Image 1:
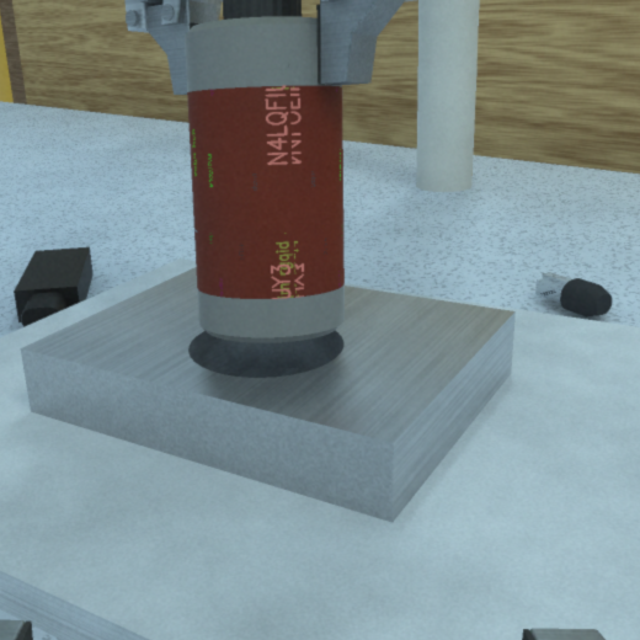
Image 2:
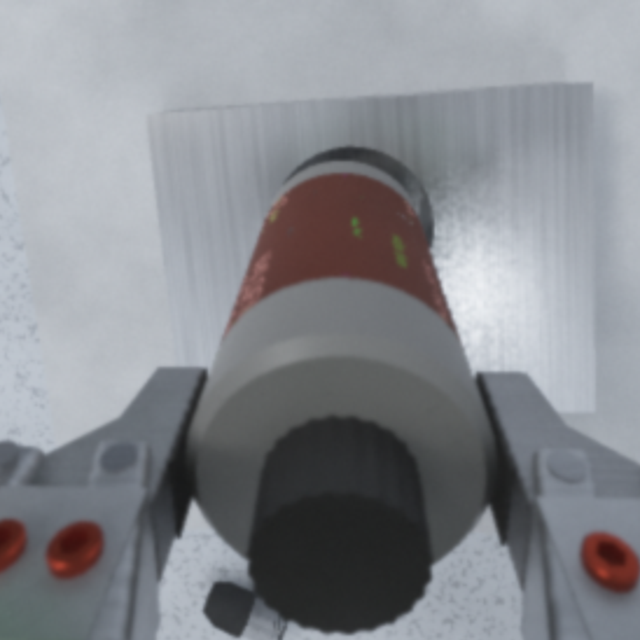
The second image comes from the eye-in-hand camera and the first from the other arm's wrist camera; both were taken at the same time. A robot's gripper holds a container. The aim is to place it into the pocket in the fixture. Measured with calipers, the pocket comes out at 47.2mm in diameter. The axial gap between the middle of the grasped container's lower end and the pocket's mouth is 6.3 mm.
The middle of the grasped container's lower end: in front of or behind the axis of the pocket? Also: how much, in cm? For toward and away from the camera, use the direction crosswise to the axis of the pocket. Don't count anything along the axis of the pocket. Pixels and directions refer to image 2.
Behind, 0.07 cm
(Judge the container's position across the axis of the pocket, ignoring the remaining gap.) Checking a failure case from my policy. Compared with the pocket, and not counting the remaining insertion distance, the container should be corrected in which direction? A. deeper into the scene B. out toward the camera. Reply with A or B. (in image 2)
B
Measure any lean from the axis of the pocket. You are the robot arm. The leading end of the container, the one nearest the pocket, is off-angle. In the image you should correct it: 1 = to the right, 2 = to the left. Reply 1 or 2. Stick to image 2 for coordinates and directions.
1
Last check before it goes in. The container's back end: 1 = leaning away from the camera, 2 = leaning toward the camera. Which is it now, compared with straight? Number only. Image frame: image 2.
1
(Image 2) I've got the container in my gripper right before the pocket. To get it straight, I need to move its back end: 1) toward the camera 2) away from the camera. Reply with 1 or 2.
1
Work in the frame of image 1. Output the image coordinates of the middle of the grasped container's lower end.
[272, 326]
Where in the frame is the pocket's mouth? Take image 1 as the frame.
[266, 344]
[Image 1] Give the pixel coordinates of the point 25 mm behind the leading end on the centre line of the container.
[269, 243]
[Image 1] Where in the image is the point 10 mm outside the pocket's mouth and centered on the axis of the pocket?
[264, 313]
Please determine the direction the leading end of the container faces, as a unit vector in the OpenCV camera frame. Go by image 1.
[0.03, 0.97, 0.22]
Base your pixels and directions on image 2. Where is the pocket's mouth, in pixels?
[352, 226]
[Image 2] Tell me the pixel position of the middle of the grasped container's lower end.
[342, 233]
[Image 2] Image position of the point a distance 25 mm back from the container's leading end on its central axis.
[341, 274]
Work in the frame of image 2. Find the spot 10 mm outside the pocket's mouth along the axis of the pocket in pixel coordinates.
[350, 236]
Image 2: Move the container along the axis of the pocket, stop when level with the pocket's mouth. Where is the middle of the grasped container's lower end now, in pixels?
[343, 227]
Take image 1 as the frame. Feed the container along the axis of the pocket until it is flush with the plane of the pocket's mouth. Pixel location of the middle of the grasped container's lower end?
[272, 345]
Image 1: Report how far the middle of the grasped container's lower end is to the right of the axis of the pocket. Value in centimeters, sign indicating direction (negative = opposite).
0.20
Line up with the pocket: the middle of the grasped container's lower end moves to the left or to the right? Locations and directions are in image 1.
Left
